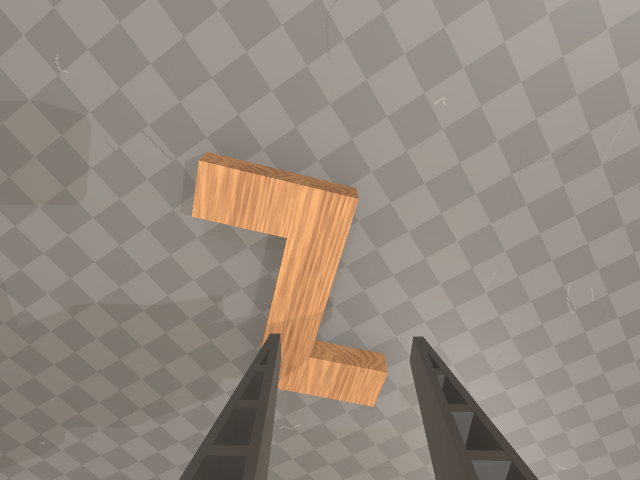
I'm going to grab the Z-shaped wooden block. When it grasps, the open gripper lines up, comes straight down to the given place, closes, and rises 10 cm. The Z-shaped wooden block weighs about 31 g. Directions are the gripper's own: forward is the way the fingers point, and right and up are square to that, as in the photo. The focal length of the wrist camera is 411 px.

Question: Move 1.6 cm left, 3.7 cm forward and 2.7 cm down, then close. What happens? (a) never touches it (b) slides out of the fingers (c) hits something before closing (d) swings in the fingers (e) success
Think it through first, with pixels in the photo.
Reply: Open fingertips: (255, 339) and (355, 341)
Their height above the table: 0.8 cm
Way in: clear.
The fingers overlap it by 0.5 cm from their tips.
Width at the pads: 2.9 cm
Once gripped, the pads press on it about 5° from head-on.
Weight: about 31 g
Center of mass: (300, 293), 2.5 cm horizontally from the middle of where it's gripped
The pads can hold that.
Answer: e
